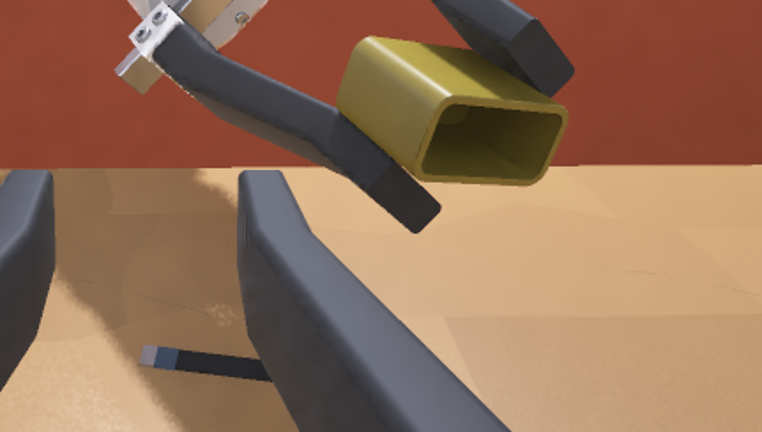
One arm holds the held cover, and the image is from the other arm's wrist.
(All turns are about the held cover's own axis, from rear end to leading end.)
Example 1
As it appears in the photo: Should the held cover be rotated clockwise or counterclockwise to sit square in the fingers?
clockwise
